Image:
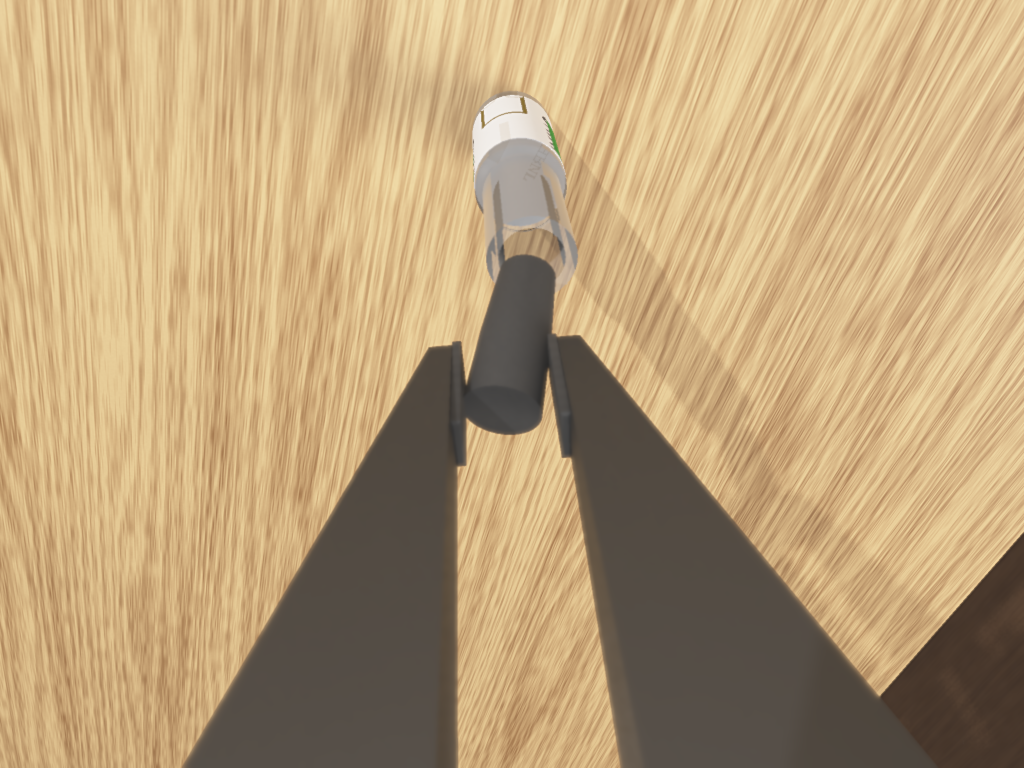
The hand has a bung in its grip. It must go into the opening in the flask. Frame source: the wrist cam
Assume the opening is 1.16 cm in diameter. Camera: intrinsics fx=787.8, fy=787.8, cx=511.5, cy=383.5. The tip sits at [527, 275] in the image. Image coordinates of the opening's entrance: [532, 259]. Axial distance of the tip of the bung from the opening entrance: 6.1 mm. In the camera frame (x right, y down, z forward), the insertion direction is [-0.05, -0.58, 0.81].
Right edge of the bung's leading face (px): [555, 276]
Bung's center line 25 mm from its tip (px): [504, 396]
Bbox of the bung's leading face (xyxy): [499, 254, 555, 296]
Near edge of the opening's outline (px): [527, 228]
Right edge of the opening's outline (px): [565, 253]
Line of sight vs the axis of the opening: 27°
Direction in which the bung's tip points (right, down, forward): [0.14, -0.78, 0.61]
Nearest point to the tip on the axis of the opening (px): [534, 275]
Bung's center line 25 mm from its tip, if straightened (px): [539, 360]
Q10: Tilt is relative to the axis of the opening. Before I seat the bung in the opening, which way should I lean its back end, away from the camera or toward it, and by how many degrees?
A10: Toward the camera, by 15 degrees.
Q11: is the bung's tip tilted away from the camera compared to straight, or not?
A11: no
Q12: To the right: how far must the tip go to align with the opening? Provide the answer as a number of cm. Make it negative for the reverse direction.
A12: 0.1
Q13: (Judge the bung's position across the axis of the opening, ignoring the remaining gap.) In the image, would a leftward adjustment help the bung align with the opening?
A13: No
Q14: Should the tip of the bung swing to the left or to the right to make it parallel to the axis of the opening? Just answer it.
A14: Left
